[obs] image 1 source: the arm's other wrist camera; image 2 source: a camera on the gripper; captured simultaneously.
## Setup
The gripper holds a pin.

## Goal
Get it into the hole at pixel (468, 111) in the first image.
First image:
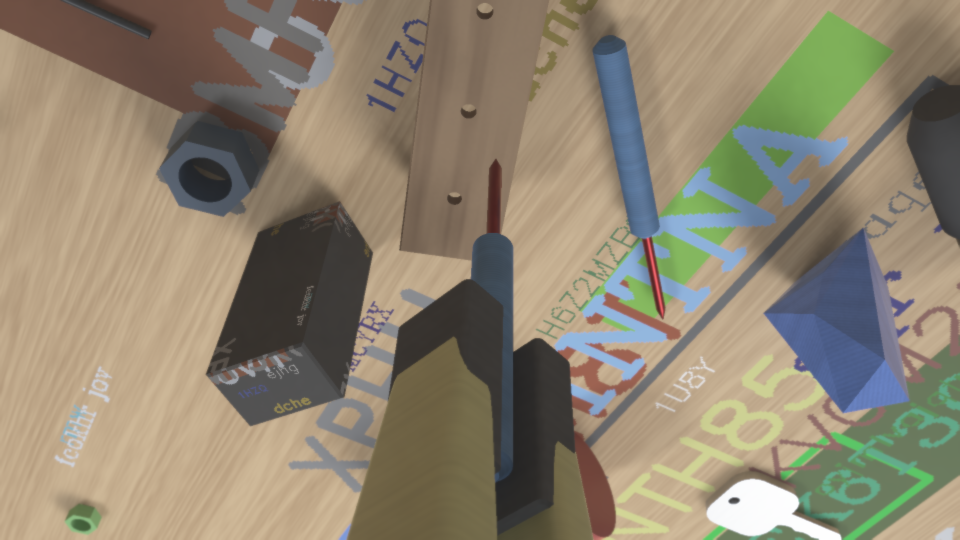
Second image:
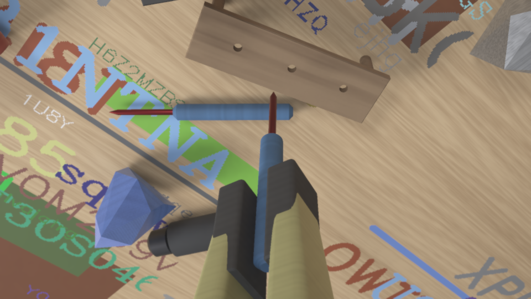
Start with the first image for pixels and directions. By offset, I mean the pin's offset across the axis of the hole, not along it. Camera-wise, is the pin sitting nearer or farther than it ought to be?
farther

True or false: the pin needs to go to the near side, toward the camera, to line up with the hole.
True

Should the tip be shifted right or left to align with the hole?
Left

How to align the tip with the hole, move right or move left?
Left
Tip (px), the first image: (495, 159)
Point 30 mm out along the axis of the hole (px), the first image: (462, 187)
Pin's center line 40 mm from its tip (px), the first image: (492, 277)
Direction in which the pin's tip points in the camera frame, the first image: [0.03, -0.62, 0.78]
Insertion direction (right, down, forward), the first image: [0.03, -0.62, 0.78]
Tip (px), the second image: (273, 92)
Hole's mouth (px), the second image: (291, 68)
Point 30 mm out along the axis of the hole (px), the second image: (292, 111)
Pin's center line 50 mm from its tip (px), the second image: (270, 178)
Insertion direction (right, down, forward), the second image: [0.03, -0.62, 0.78]
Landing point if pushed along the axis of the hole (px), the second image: (274, 78)
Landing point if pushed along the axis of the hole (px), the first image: (496, 135)
